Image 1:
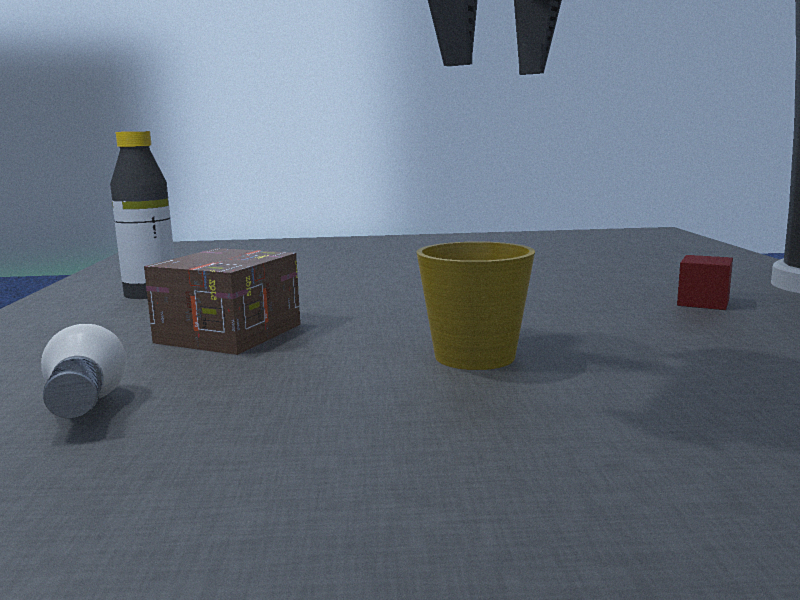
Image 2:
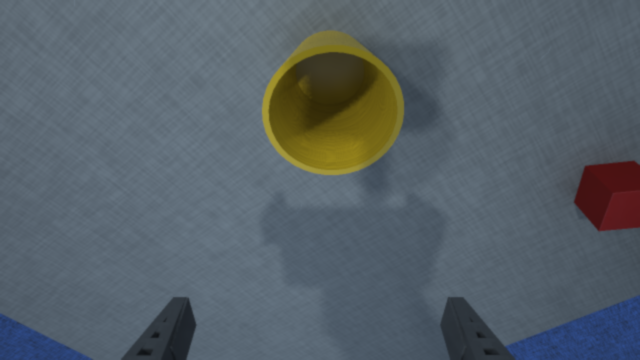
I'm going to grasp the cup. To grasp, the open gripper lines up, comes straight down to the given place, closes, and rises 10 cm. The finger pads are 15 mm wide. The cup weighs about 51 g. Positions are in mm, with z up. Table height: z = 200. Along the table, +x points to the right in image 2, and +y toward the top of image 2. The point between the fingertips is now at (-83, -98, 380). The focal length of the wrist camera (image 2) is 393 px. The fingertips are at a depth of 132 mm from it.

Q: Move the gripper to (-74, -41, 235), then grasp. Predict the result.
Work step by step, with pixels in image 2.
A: Open fingertips: (258, 24) and (409, 24)
Their height above the table: 35 mm
Way in: clear.
The fingers overlap it by 37 mm from their tips.
They meet a corner or a slope.
That's too steep for friction to hold.
Answer: It slips out as the fingers close.

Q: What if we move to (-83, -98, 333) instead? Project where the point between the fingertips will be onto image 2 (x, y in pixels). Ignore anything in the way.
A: (318, 219)

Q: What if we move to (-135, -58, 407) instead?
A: (85, 298)

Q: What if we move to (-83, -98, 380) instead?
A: (316, 311)

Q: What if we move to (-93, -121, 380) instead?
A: (291, 350)

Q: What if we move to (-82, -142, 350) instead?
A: (319, 316)

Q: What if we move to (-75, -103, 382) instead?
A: (340, 325)

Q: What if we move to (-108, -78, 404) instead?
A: (219, 341)

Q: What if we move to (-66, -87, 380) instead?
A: (372, 289)
